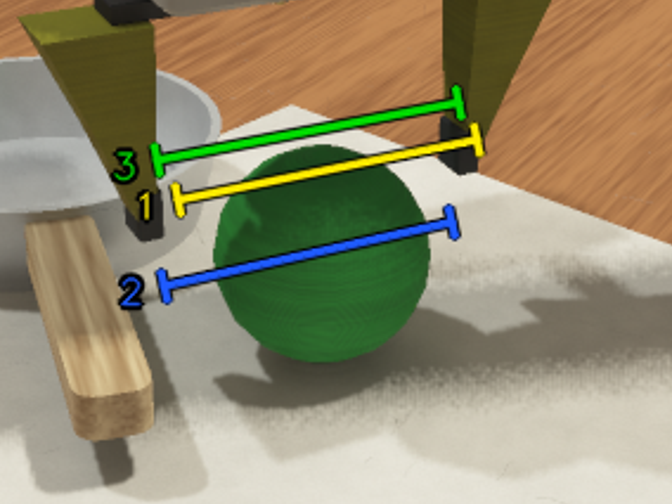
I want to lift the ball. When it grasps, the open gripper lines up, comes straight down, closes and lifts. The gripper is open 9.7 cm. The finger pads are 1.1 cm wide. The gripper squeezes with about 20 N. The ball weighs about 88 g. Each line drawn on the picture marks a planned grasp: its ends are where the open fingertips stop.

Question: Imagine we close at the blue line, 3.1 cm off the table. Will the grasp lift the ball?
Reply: Yes.
